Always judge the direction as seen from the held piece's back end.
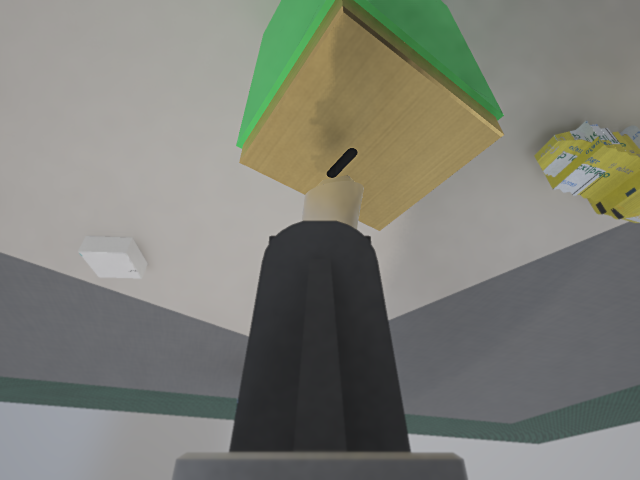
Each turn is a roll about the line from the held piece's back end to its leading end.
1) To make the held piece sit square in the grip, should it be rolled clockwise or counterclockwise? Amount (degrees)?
18.1 degrees clockwise
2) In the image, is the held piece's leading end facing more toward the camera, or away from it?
Away
